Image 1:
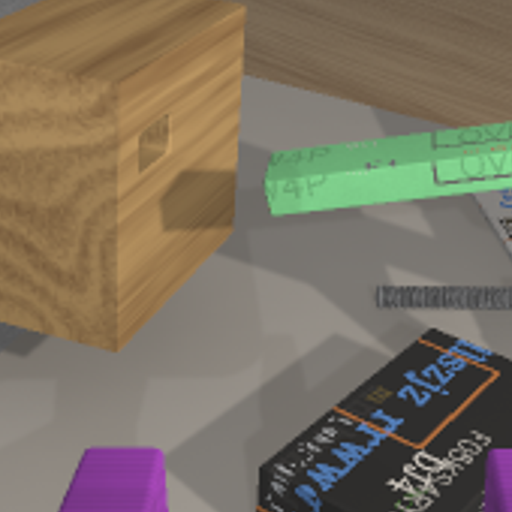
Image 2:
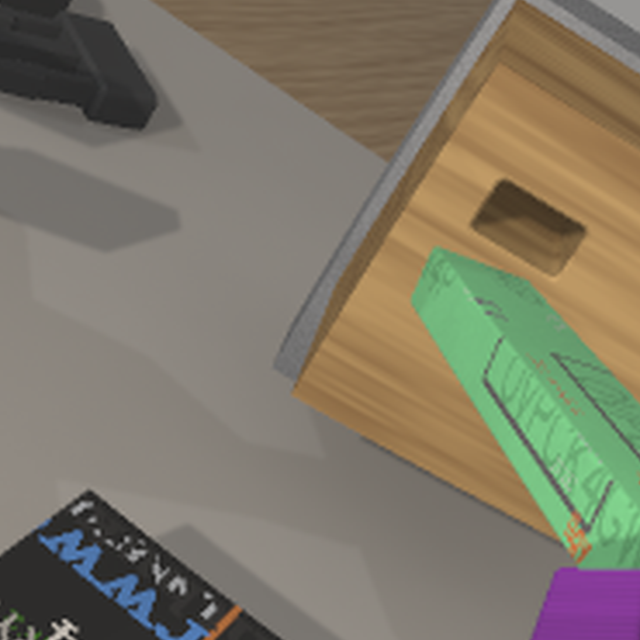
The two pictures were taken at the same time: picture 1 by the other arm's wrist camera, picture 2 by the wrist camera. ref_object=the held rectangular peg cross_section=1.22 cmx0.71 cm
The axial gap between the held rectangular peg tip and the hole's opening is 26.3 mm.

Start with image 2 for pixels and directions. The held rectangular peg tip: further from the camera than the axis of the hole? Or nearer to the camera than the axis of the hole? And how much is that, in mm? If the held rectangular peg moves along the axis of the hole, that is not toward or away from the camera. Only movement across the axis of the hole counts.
Nearer, 2.4 mm

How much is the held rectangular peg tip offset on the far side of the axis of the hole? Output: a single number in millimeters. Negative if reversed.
-2.4

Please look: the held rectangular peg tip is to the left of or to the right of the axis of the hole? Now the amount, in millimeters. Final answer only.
Left, 5.8 mm

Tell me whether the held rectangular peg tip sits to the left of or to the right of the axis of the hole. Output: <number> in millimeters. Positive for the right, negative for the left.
-5.8

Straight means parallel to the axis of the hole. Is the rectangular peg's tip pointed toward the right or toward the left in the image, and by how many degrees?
Toward the left, 17°

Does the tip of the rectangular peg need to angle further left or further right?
Further right

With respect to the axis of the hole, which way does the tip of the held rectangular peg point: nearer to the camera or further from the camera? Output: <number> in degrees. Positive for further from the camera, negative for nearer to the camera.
9

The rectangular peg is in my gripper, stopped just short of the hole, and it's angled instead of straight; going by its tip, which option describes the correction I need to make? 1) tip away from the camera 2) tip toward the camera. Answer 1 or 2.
2

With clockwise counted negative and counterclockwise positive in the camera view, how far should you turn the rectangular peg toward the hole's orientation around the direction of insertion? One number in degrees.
-6°
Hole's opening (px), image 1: (155, 144)
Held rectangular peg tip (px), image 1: (270, 183)
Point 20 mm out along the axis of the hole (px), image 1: (251, 164)
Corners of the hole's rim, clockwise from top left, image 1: (139, 135), (171, 112), (169, 151), (139, 176)
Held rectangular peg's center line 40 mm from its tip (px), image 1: (491, 156)
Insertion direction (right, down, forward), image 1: [-0.94, -0.21, 0.26]
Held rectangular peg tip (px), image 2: (469, 291)
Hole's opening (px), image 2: (529, 230)
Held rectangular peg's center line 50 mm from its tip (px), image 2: (614, 480)
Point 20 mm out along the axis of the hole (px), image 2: (520, 295)
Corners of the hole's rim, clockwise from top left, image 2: (501, 178), (589, 232), (555, 281), (468, 229)
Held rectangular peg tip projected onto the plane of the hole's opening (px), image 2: (488, 206)
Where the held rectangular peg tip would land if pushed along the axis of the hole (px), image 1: (140, 155)

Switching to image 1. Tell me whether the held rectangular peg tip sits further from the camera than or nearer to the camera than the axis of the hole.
Nearer

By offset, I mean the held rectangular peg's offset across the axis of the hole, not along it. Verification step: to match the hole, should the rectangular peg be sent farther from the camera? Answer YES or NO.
YES
